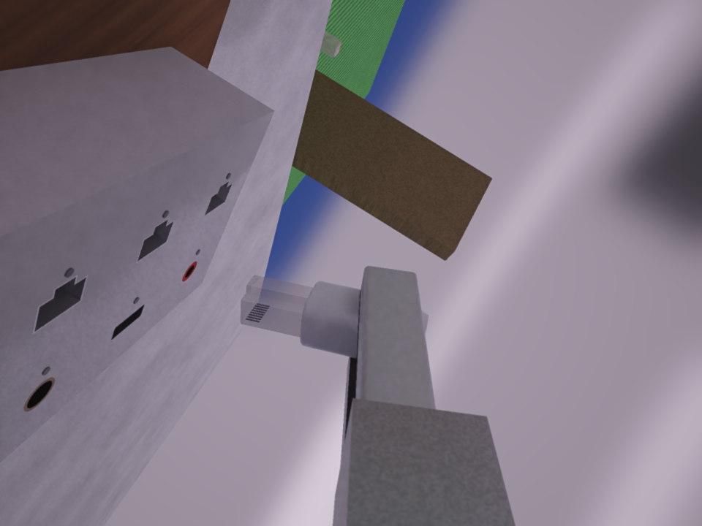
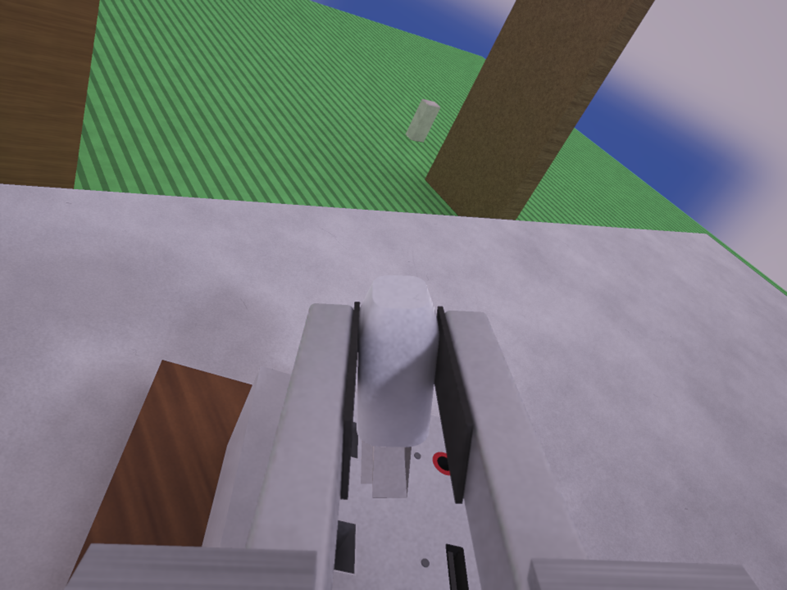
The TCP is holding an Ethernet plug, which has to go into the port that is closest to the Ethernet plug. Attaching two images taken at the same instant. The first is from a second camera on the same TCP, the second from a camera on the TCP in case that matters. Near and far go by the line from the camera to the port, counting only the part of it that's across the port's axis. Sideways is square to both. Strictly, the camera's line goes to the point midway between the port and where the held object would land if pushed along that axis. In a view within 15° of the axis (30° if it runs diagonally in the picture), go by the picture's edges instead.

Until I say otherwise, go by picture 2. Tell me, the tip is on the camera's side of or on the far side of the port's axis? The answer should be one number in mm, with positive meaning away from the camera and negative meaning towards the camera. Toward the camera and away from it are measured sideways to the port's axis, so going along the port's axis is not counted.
0.0
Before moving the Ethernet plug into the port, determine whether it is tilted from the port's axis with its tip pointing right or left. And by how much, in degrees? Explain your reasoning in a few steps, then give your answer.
Tip at (388, 474)
30 mm back along its center line: (396, 353)
If it were straight, that would be at (459, 372)
The difference has a component of 62.1 px left
At about 5.91 px/mm, that's 62.1 / 5.91 = 10.5 mm
Its back end leans asin(10.5 / 30) = 20° that way, so its tip points right
Answer: Right, 20°
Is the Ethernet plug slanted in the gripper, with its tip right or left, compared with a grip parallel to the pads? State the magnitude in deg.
Right, 1°
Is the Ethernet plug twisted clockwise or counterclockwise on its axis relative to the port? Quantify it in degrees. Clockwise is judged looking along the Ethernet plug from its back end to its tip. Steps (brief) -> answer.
Across its tip, its midline runs from (366, 474) to (411, 475)
Matched to the port, that would run from (366, 474) to (411, 474)
So it's rolled about 1° clockwise
Answer: Clockwise, 1°
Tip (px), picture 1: (249, 299)
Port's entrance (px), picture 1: (155, 240)
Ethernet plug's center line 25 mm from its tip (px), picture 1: (350, 321)
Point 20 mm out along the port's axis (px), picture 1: (225, 284)
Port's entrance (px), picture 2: (340, 545)
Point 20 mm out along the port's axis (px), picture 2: (375, 494)
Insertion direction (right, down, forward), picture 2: [-0.40, 0.74, 0.53]
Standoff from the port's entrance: 26.7 mm
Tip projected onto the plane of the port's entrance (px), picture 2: (340, 545)
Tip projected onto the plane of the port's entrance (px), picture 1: (155, 240)
